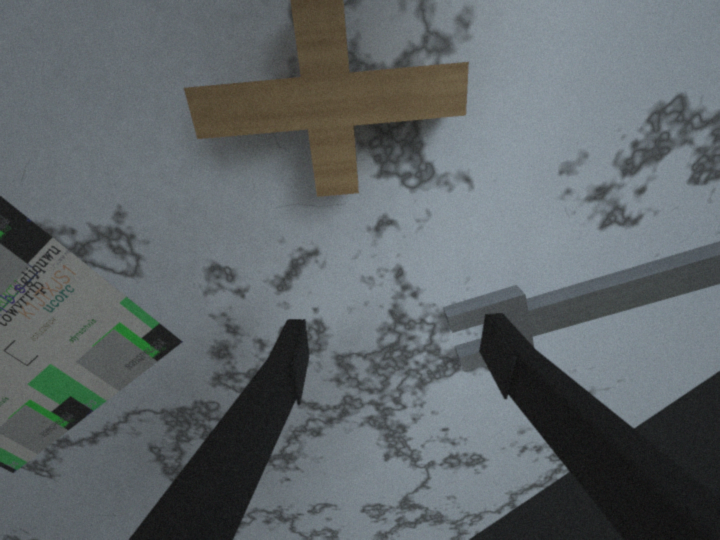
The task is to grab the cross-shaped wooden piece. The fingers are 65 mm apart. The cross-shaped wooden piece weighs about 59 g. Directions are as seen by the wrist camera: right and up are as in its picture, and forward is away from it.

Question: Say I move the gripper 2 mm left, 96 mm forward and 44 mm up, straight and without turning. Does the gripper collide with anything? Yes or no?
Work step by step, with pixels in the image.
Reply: Path of the gripper's tip: (394, 335) to (377, 239)
Height above the table: 77 mm to -29 mm
After 77 mm, a finger hits the table at (438, 241).
Answer: Yes

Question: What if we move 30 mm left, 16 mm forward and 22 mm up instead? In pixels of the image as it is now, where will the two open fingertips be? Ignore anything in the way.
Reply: (241, 278) and (396, 273)

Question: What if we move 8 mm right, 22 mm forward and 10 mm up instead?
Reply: (333, 305) and (480, 301)

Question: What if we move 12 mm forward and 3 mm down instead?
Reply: (312, 338) and (471, 334)

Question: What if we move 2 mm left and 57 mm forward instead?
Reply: (321, 316) and (440, 313)
